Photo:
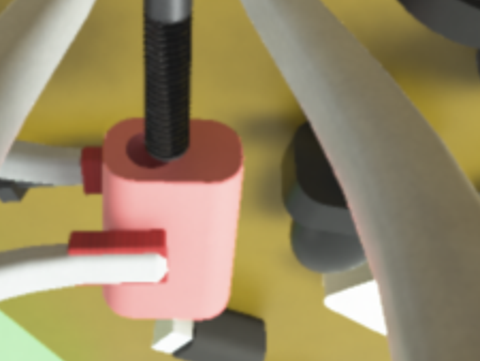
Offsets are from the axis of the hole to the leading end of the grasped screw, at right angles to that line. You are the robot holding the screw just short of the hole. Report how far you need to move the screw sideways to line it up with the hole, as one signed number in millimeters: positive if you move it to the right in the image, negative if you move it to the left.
-3.5 mm

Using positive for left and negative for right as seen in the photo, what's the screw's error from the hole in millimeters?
-3.5 mm

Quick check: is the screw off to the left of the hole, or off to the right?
It's off to the right.

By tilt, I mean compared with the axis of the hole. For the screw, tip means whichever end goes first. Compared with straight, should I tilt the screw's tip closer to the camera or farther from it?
Farther from the camera.

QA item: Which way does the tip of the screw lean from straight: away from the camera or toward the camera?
The tip leans 2° toward the camera.

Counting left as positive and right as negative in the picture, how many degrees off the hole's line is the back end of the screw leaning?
2°

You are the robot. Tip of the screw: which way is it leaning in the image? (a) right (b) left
a
